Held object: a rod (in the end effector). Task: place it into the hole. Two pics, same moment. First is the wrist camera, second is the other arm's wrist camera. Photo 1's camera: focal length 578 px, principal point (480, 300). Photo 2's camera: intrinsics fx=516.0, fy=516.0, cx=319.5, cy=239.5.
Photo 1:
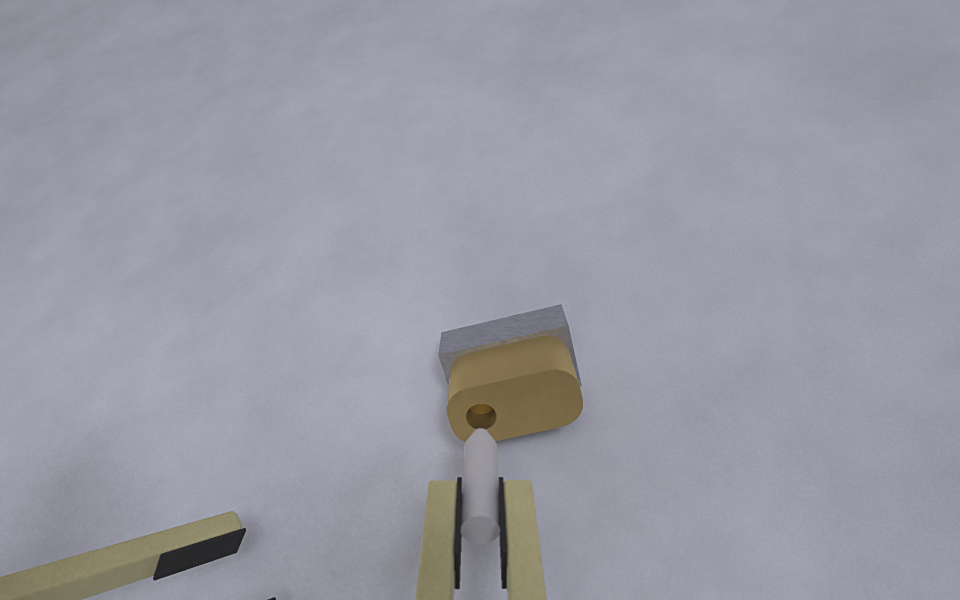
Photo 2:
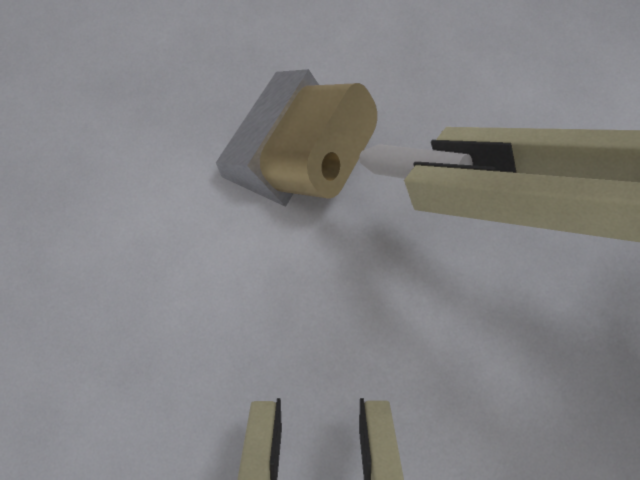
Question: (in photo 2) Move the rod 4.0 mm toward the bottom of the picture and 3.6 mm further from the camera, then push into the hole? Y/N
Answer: No. Tilt the rod's tail end 3 degrees toward the top of the picture, pivoting on its tip. Then make that move, and guide it straight in.
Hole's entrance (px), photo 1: (481, 416)
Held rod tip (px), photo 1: (480, 434)
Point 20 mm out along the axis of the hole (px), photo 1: (481, 454)
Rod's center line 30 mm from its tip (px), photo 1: (480, 510)
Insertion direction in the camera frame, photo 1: [0.00, -0.39, 0.92]
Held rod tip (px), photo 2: (363, 157)
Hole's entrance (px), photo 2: (331, 166)
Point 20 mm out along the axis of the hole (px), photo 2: (375, 170)
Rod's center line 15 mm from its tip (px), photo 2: (401, 162)
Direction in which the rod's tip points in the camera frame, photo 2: [-0.75, -0.21, 0.62]
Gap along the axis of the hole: 17.2 mm
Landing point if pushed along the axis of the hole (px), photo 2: (325, 154)
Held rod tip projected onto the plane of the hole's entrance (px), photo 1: (480, 403)
